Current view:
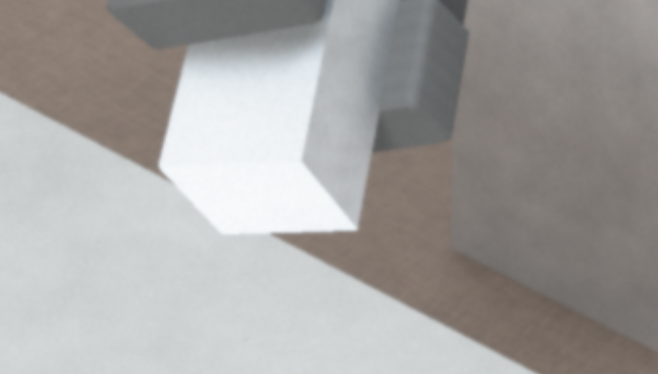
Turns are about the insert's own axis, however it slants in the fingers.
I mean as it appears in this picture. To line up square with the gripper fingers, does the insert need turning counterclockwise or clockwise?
Counterclockwise
